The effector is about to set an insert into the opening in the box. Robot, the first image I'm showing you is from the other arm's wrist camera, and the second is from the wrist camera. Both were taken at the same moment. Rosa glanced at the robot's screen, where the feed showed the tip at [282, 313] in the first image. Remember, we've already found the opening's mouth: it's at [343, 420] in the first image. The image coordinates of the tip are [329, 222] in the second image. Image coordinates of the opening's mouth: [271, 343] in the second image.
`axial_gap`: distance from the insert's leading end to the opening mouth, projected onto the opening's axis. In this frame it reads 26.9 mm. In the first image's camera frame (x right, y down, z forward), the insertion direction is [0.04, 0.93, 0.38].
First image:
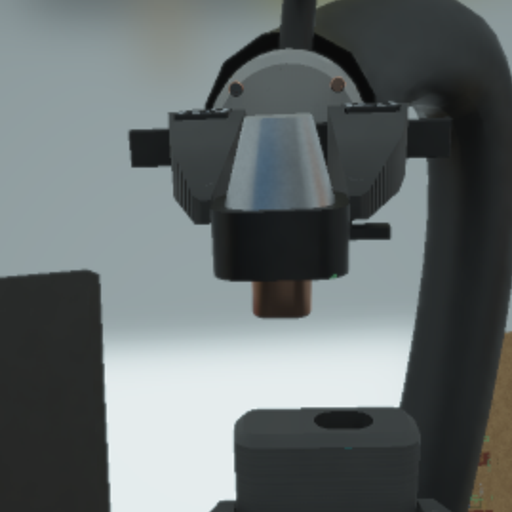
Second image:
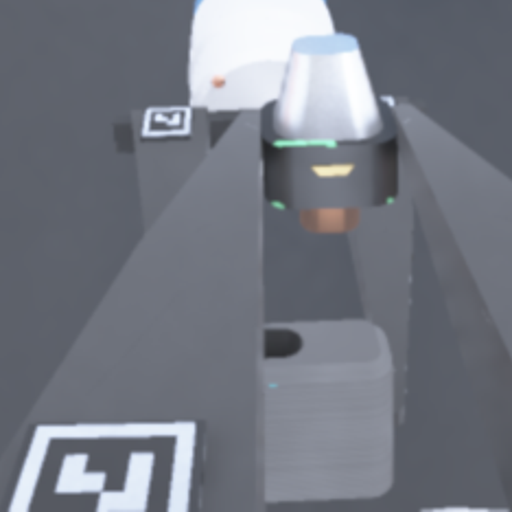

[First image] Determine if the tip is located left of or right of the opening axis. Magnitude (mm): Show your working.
Tip at [282, 313], opening at [343, 420]
Gap along the axis ≈ 26.9 mm
Pushed straight in, it lands at [284, 426]
Its miss has a component of 59.1 px left
Scale that way ≈ 4.42 px/mm
Offset = 59.1 / 4.42 = 13.4 mm
Answer: left, 13.4 mm
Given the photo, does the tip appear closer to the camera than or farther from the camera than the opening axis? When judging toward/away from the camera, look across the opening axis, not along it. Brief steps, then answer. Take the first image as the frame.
The first image: tip at [282, 313], opening at [343, 420]
The second image: tip at [329, 222], opening at [271, 343]
Let g be the gap along the axis, d the offset away from the first image's camera, and s the offset to the right in the first image
s ≈ -13.4 mm
In the first image it looks 22.3 mm out along the axis: 0.9 g + 0.44 d + 0.02 s = 22.3
In the second image it looks 22.7 mm out along the axis: 0.78 g - 0.63 d + 0.03 s = 22.7
Solving: g = 26.8 mm, d = -3.5 mm
Answer: closer
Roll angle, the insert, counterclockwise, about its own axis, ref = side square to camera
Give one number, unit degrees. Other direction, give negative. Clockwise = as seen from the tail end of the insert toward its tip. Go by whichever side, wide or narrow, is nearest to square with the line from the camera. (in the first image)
-1
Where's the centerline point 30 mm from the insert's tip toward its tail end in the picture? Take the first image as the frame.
[279, 167]
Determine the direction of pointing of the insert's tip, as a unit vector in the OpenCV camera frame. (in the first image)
[0.04, 0.93, 0.38]
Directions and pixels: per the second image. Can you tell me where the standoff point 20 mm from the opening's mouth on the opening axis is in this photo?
[267, 261]
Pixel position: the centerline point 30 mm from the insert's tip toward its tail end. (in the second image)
[325, 89]
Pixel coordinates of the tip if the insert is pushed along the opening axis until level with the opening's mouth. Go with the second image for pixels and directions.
[332, 331]
